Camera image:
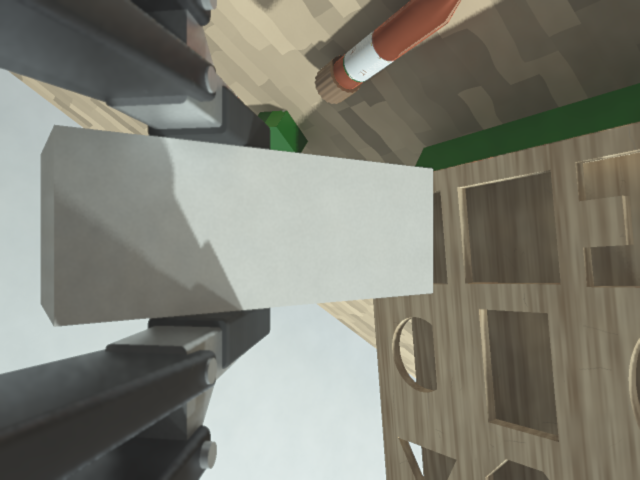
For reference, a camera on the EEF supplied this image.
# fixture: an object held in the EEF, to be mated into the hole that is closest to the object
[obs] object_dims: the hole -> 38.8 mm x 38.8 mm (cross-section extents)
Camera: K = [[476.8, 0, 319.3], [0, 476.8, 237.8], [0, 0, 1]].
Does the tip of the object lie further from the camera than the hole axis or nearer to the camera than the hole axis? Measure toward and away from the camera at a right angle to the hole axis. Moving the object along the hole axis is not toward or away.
further

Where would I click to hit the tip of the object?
(390, 231)

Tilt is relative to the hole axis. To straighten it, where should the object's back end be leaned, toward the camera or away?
It should be leaned toward the camera.

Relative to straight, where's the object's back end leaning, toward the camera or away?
It's leaning away from the camera.

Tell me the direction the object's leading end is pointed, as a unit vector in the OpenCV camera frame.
[0.83, 0.00, 0.55]

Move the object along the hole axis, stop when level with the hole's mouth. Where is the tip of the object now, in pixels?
(471, 228)

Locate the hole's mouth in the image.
(504, 231)

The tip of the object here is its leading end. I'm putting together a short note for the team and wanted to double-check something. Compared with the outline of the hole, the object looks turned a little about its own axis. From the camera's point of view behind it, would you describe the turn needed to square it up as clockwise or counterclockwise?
Counterclockwise

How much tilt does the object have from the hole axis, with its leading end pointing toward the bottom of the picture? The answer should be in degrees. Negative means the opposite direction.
2

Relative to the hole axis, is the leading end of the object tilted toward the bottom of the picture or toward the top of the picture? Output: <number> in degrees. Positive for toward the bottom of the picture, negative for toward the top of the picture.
2

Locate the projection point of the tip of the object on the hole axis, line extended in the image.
(423, 235)

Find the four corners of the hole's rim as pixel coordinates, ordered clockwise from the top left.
(457, 187), (550, 169), (560, 284), (465, 283)

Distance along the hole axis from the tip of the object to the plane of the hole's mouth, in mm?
43.6 mm

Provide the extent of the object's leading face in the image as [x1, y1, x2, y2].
[356, 168, 432, 293]

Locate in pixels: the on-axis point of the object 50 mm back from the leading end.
(258, 230)

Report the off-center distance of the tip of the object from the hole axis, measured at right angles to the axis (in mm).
14.6 mm
